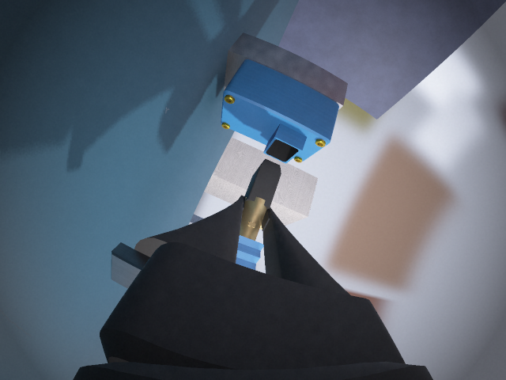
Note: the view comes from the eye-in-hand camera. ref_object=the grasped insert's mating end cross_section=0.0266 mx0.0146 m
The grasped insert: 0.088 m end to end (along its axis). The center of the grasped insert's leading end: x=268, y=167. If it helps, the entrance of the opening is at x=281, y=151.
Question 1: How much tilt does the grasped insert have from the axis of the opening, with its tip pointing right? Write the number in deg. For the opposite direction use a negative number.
-2
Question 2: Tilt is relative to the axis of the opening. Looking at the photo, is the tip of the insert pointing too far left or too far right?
It's pointing too far left.
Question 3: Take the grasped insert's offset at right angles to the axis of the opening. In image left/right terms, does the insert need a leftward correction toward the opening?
No
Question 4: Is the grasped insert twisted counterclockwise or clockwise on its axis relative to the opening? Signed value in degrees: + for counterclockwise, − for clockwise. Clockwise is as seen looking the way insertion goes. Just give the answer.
0
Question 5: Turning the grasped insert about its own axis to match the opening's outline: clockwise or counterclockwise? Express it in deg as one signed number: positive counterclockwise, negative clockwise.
0
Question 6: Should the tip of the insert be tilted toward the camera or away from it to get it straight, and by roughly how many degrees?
Toward the camera, 5°
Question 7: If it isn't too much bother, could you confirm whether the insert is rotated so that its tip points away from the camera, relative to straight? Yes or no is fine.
Yes
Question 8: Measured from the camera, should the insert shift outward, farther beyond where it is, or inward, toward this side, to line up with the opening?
Inward
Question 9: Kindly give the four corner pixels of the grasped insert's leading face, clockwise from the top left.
x=265, y=158, x=280, y=165, x=271, y=174, x=258, y=168
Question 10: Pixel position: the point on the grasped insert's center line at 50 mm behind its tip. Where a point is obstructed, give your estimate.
x=243, y=235
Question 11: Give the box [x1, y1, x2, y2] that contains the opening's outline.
[265, 138, 299, 162]
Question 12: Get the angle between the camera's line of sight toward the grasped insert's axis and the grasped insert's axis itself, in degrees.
66 degrees
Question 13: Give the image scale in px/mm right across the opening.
1.4
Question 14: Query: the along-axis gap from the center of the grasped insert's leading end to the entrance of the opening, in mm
12.1 mm
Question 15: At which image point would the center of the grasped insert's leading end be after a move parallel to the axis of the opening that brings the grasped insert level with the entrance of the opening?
x=274, y=152
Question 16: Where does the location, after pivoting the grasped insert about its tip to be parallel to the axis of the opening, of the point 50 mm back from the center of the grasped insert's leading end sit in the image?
x=240, y=234
